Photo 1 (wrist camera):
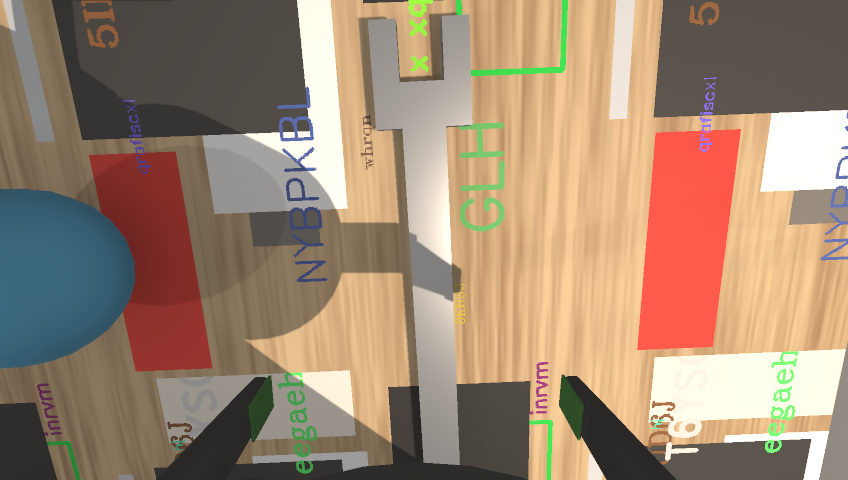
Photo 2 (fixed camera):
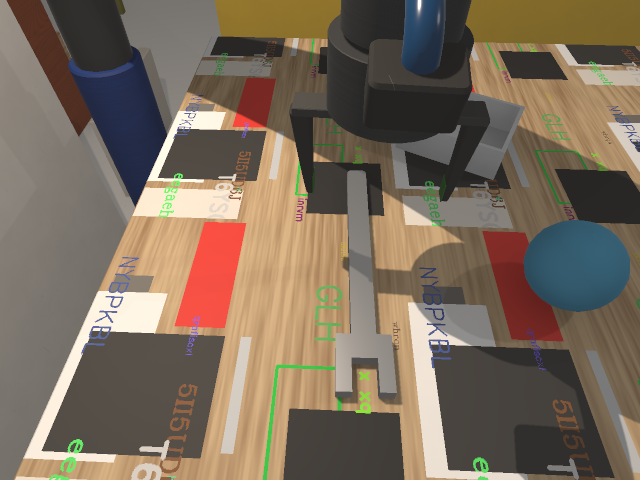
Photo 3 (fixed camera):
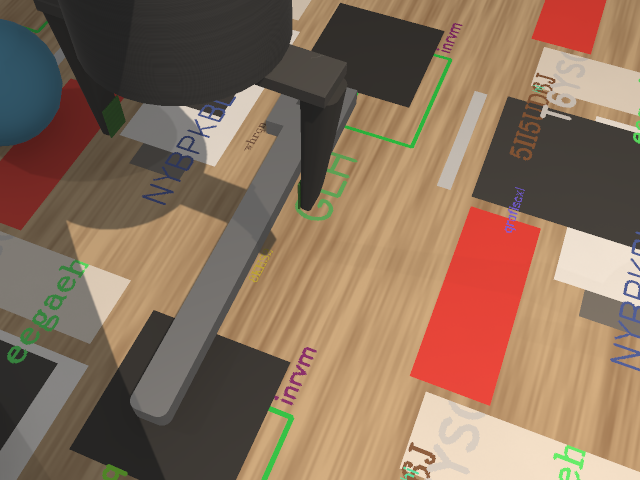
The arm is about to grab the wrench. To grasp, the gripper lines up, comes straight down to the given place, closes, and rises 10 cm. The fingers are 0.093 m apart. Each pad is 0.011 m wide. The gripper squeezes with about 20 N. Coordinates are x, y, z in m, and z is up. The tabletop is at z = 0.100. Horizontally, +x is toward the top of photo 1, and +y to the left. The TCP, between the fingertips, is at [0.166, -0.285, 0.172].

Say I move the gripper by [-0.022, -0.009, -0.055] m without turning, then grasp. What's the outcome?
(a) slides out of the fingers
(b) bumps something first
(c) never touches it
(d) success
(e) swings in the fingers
c
